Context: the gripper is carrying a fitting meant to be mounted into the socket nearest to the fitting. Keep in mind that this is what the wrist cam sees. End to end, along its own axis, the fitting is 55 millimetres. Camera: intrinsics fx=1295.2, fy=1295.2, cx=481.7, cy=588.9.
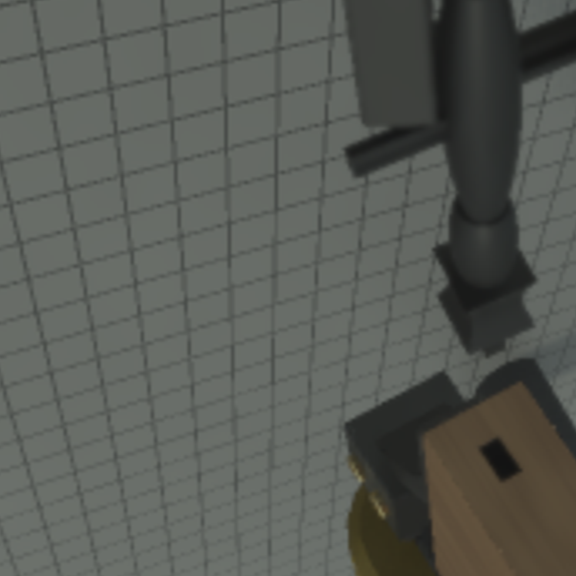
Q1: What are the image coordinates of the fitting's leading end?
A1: (486, 337)

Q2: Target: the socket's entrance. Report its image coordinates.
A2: (499, 459)

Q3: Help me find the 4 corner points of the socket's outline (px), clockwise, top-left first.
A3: (478, 448), (498, 437), (521, 470), (501, 481)

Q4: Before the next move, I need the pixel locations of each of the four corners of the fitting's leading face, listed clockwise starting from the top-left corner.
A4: (467, 323), (486, 315), (505, 350), (486, 359)

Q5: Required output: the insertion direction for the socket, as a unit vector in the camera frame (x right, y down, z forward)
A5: [0.00, 0.33, 0.94]

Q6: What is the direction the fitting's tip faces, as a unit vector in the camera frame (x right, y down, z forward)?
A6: [0.02, 0.30, 0.95]

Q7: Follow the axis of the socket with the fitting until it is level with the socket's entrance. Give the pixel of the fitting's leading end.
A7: (486, 436)

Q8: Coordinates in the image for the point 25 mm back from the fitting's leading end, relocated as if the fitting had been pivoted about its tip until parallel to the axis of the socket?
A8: (487, 202)

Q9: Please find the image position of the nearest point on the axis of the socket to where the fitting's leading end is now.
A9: (502, 362)

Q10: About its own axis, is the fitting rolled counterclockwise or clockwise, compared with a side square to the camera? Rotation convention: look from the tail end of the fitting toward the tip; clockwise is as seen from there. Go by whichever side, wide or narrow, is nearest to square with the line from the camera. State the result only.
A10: counterclockwise

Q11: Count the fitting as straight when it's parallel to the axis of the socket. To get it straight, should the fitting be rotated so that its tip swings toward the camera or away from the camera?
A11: Toward the camera

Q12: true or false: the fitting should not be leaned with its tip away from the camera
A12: true

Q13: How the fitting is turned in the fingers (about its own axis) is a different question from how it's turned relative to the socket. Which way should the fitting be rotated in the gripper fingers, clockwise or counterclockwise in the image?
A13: Clockwise

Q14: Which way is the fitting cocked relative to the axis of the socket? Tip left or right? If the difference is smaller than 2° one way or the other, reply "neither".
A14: neither

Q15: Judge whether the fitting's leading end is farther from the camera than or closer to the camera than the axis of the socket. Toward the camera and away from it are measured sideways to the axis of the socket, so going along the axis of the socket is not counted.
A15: farther

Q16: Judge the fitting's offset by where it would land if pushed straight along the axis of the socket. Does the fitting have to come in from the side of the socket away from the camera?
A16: Yes
